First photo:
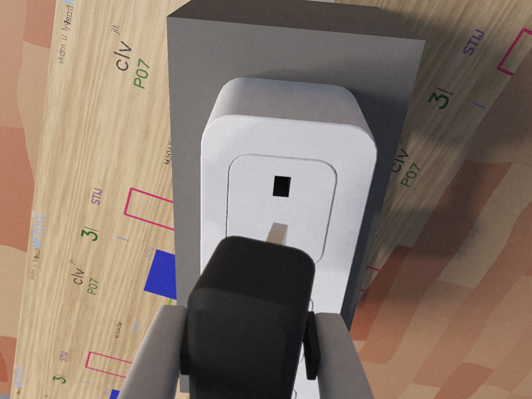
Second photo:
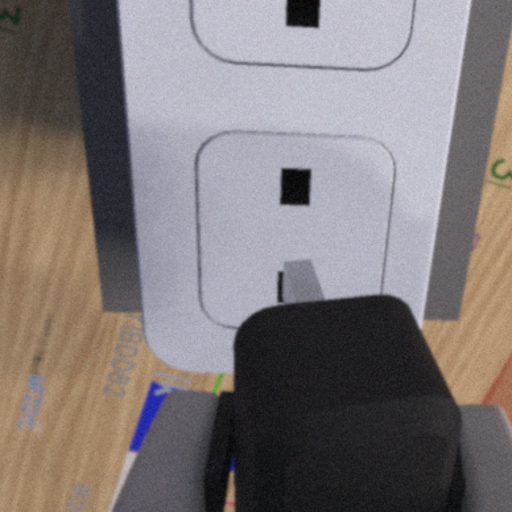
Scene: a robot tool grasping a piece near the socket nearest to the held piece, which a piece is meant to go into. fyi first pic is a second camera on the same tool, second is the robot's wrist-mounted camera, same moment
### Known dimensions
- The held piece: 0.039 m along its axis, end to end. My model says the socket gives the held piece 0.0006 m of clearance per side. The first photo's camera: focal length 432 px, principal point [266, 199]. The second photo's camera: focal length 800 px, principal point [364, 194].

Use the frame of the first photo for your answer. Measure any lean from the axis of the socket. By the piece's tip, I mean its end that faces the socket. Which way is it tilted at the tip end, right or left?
right
